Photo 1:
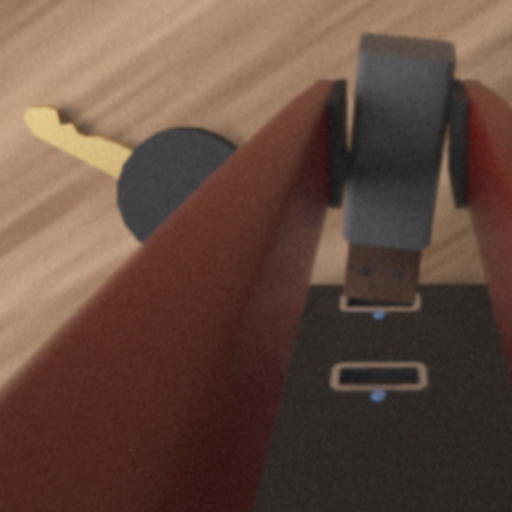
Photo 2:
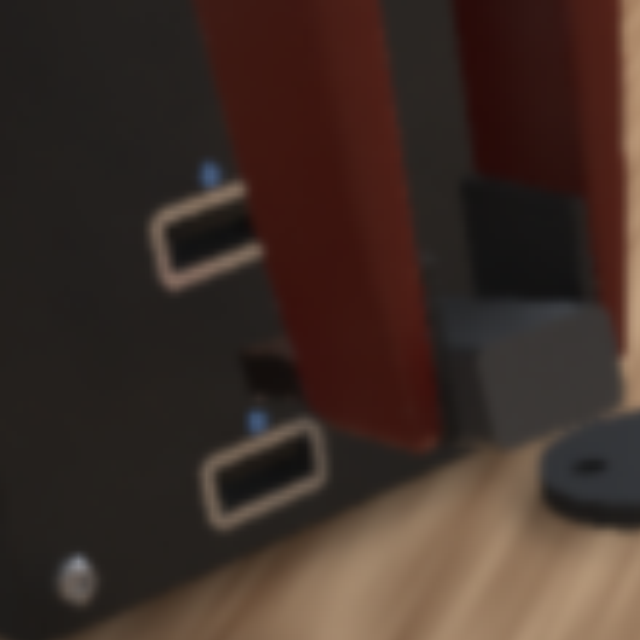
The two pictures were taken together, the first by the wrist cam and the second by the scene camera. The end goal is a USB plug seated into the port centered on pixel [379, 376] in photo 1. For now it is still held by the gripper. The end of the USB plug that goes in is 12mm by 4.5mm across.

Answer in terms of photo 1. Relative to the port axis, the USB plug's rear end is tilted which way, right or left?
Right
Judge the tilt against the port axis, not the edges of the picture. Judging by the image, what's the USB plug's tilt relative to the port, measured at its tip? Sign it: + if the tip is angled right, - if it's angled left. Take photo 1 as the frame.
-5.7°
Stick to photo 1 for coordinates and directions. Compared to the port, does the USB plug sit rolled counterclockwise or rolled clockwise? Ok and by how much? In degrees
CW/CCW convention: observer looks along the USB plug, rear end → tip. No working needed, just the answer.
0.9° clockwise
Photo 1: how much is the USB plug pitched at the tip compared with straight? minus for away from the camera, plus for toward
-10.1°
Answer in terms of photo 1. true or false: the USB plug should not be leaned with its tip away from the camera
true
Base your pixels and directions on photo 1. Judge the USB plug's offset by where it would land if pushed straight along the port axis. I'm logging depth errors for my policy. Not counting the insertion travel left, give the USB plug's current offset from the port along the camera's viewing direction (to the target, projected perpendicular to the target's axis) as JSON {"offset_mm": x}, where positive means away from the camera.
{"offset_mm": 11}
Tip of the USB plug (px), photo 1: [379, 292]
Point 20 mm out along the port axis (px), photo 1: [378, 257]
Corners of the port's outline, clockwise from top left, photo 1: [339, 367], [418, 366], [420, 385], [337, 385]
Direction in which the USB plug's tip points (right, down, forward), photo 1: [-0.10, 0.91, 0.41]
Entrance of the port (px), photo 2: [218, 230]
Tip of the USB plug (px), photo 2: [295, 355]
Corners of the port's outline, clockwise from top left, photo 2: [160, 224], [265, 185], [275, 236], [171, 277]
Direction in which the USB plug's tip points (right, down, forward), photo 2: [-0.61, -0.20, 0.77]
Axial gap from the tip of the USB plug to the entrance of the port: 9 mm
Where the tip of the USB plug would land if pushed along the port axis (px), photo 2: [239, 339]
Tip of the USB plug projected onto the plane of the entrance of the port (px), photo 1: [379, 340]
